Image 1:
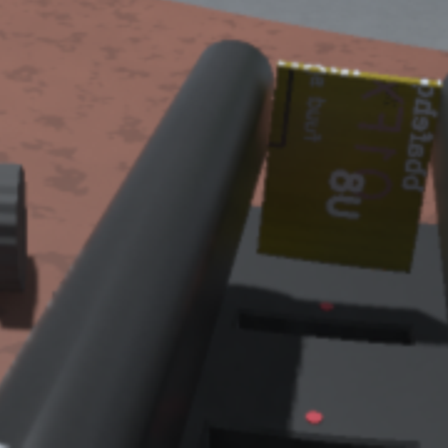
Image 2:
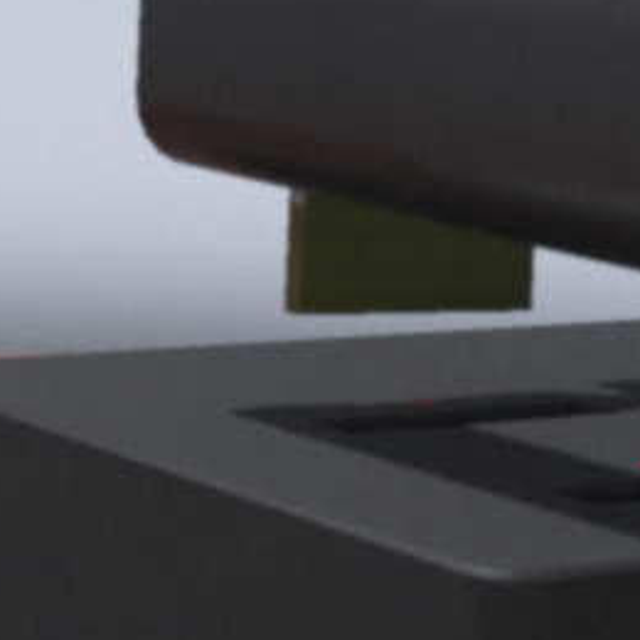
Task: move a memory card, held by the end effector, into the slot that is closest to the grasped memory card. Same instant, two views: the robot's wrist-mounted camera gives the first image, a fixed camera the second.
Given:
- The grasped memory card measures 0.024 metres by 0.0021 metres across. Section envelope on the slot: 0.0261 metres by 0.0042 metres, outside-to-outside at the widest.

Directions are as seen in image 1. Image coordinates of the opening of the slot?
(324, 328)
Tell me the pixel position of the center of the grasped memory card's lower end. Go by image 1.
(333, 262)
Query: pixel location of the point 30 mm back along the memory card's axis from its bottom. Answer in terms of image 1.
(358, 86)
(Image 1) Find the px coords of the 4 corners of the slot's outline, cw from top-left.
(240, 310), (410, 327), (410, 343), (235, 325)
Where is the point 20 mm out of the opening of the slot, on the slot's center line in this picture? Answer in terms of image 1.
(335, 217)
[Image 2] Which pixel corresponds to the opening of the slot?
(469, 416)
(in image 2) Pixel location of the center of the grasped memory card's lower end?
(410, 312)
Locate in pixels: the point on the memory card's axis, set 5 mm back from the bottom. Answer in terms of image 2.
(412, 251)
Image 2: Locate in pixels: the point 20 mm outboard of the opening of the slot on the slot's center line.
(478, 167)
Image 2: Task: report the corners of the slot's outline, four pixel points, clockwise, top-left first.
(320, 422), (577, 402), (613, 411), (353, 432)
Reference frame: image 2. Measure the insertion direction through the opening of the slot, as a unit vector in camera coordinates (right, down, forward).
[-0.02, 1.00, 0.05]
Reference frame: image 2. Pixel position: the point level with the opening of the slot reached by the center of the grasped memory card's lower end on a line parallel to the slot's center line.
(407, 398)
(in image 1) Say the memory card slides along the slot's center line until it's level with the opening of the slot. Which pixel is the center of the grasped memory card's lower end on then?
(329, 298)
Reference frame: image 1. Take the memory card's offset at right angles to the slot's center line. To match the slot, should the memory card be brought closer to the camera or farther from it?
Closer
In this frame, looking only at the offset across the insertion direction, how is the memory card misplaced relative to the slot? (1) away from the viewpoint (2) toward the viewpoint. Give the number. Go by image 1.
1
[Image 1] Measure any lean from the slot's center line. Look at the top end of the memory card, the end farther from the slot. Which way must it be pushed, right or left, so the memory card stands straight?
Left
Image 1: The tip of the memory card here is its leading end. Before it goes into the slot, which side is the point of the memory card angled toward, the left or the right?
It's angled toward the left.
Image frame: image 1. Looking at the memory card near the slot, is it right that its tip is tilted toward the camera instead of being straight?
Yes
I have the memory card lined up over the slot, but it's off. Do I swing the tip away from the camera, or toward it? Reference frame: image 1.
Away from the camera.
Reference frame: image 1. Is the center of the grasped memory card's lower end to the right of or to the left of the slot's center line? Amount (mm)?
right, 0.4 mm
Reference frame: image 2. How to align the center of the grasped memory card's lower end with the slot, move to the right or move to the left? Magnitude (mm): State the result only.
right, 5.0 mm
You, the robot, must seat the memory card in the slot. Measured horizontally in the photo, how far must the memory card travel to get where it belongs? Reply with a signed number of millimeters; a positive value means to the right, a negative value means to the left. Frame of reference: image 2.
+5.0 mm
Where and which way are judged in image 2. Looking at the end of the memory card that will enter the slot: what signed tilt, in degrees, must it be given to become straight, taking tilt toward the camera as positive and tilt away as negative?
-3°
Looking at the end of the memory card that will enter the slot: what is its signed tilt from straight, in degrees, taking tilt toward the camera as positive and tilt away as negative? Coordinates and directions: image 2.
3°
